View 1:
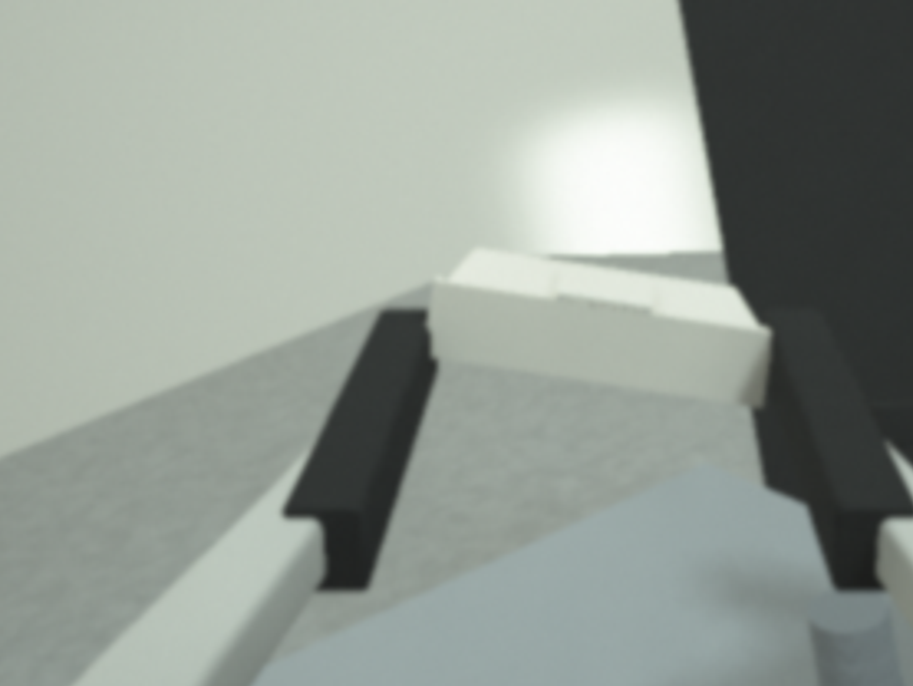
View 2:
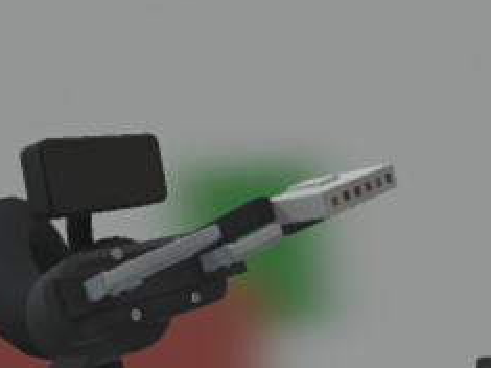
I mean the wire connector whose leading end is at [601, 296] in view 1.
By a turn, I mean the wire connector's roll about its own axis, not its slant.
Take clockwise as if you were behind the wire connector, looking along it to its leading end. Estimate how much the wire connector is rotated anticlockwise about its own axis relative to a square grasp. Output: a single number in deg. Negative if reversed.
-9
